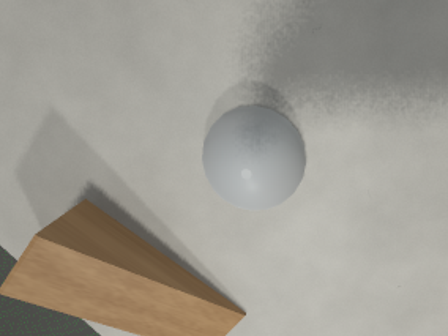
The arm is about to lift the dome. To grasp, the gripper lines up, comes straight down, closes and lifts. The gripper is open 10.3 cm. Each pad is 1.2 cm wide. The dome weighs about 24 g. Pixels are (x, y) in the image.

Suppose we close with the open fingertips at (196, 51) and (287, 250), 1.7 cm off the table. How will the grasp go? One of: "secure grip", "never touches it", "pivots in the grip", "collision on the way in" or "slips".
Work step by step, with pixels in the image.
Way in: clear.
The fingers overlap it by 1.0 cm from their tips.
They meet a corner or a slope.
That's too steep for friction to hold.
Answer: slips
